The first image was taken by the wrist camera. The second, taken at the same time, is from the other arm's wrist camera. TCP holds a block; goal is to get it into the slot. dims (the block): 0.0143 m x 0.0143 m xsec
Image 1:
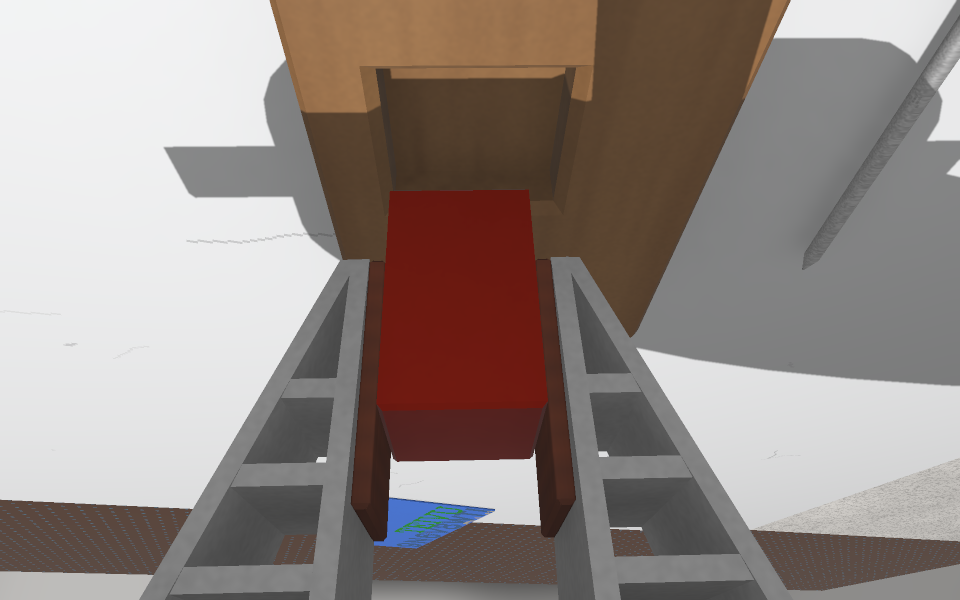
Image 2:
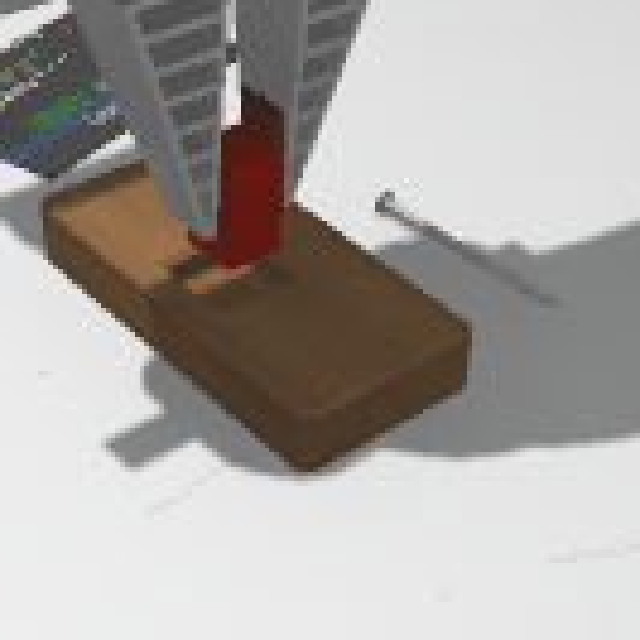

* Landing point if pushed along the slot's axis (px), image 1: (459, 173)
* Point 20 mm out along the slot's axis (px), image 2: (230, 190)
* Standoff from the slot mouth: 8.7 mm
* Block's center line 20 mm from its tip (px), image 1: (462, 394)
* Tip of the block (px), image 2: (234, 246)
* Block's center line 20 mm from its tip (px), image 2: (233, 164)
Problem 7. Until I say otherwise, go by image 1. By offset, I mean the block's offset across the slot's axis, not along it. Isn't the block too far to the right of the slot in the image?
No
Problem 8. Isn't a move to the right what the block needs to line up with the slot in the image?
Yes
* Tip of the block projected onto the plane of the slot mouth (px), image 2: (234, 280)
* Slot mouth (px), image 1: (475, 151)
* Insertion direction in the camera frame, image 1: [-0.02, -0.85, 0.53]
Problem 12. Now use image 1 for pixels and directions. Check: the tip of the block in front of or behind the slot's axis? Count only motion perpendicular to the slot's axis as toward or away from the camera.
Behind
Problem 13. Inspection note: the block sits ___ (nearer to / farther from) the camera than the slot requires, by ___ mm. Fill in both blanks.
Farther from, 3.6 mm
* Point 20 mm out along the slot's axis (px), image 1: (480, 297)
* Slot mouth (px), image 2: (231, 269)
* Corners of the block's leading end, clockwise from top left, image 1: (394, 190), (524, 189), (515, 264), (405, 265)
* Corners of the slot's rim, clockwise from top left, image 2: (164, 263), (239, 231), (298, 274), (222, 309)
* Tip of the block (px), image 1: (460, 230)
